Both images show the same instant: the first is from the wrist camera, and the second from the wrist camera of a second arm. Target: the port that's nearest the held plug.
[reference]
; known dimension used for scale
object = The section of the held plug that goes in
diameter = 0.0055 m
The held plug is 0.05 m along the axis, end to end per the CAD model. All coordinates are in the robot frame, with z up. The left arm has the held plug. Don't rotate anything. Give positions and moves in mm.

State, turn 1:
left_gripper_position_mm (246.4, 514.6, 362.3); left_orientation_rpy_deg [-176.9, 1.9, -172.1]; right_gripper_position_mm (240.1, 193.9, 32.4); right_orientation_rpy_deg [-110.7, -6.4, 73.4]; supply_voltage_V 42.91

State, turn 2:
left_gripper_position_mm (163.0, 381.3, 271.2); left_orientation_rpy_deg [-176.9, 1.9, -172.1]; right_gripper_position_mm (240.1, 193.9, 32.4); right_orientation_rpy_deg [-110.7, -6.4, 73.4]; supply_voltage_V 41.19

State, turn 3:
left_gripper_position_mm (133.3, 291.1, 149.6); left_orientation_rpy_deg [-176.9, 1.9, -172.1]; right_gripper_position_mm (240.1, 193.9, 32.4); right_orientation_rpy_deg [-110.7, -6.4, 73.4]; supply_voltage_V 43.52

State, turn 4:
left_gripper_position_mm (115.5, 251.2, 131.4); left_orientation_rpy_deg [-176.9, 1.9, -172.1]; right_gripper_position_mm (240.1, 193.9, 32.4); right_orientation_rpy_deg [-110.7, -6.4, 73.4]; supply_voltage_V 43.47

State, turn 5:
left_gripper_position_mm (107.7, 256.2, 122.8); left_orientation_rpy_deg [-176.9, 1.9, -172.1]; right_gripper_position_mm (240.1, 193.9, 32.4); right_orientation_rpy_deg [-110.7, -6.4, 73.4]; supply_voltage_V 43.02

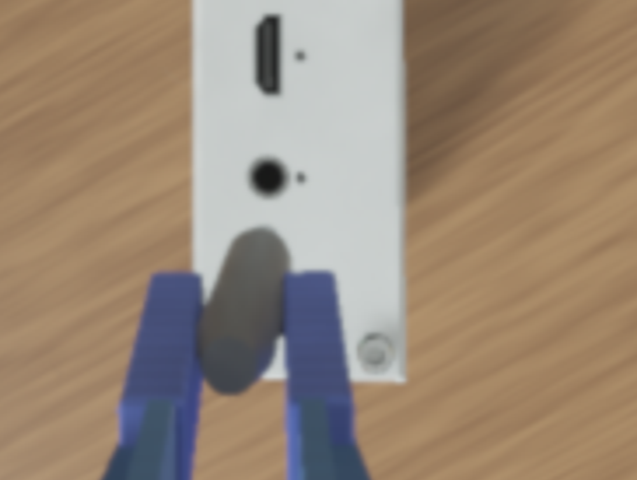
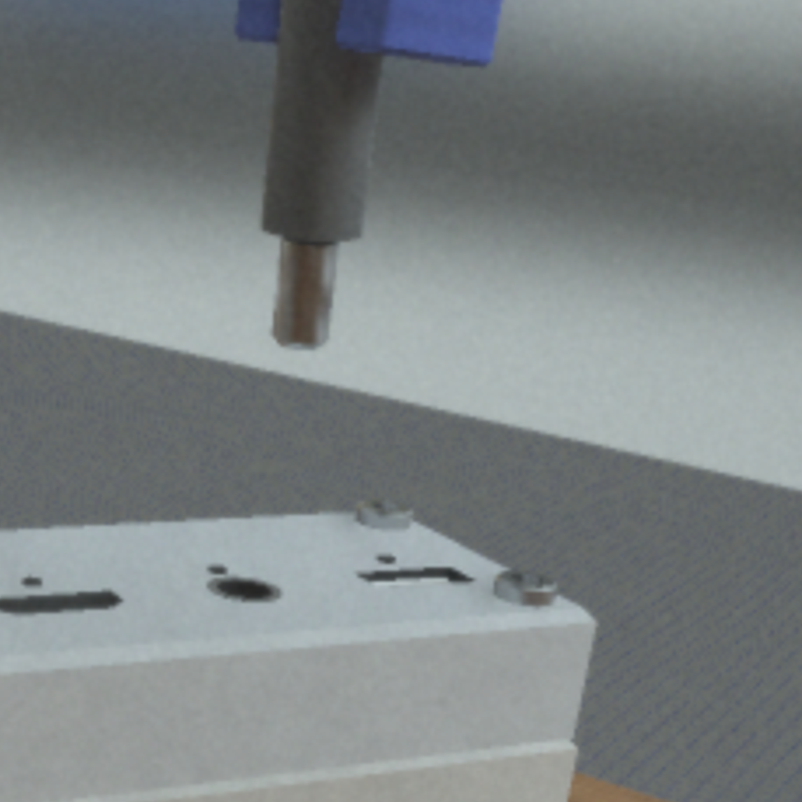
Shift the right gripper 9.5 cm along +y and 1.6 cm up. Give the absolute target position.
(240.1, 288.9, 48.4)
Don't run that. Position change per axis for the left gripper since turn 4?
(-7.8, 5.0, -8.6)
